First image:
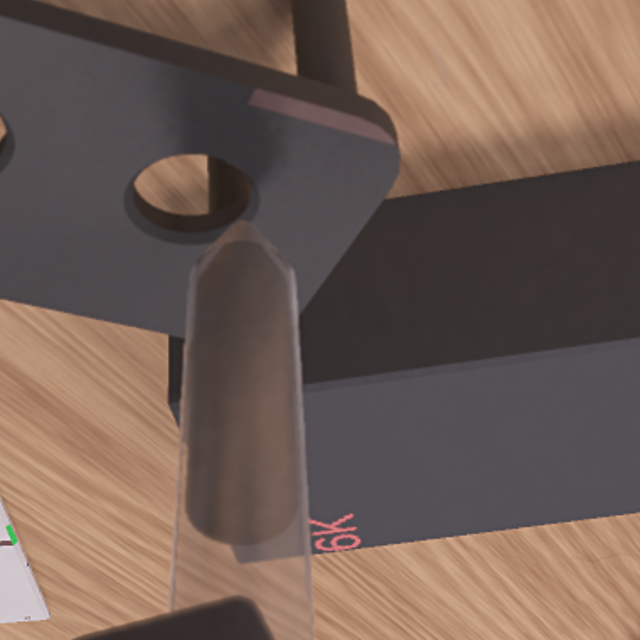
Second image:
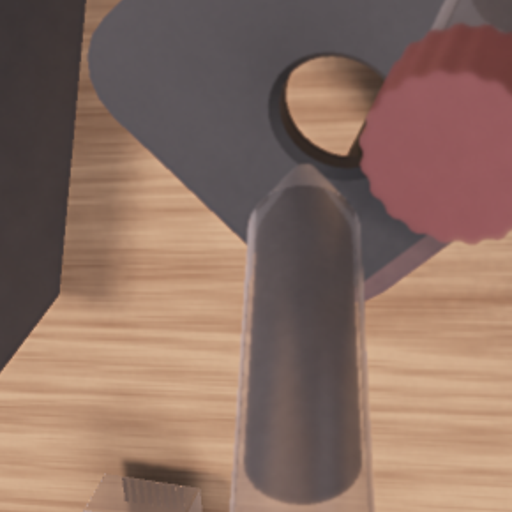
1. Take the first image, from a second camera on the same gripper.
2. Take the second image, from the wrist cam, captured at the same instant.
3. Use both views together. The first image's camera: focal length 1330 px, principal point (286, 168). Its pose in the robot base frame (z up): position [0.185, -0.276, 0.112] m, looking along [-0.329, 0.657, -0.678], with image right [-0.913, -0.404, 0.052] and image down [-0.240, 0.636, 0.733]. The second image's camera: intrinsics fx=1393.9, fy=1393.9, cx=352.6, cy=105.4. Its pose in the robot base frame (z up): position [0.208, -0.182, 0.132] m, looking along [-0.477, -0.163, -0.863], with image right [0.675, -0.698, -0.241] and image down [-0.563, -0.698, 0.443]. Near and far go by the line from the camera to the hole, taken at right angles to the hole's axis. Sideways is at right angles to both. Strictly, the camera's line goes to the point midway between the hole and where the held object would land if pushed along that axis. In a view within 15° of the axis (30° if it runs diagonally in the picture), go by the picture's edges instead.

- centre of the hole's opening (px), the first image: (191, 201)
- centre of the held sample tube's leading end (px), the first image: (242, 231)
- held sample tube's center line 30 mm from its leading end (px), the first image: (241, 505)
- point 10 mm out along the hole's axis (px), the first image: (192, 299)
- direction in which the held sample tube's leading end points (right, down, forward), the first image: [-0.03, -0.52, 0.85]
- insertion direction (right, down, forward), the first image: [-0.05, -0.73, 0.68]
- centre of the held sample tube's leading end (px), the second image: (304, 174)
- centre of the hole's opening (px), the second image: (336, 117)
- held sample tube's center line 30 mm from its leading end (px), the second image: (303, 462)
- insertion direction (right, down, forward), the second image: [0.24, -0.44, 0.86]
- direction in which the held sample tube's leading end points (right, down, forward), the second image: [-0.03, -0.52, 0.85]
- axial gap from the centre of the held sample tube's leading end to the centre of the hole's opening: 3 mm
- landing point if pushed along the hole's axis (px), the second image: (315, 156)
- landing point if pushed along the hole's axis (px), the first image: (241, 203)
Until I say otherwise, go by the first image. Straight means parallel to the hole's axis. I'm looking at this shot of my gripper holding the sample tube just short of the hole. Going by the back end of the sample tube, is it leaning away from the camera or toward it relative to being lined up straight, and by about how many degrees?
Toward the camera, 16°
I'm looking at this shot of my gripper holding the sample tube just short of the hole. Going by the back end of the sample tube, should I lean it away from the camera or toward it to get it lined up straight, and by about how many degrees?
Away from the camera, 16°
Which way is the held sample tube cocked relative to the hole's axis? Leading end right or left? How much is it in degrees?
right, 2°
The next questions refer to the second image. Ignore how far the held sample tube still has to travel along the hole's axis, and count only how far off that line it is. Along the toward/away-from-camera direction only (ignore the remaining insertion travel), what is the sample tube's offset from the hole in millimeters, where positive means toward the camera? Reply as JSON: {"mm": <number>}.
{"mm": -4}
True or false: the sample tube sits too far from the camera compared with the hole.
True
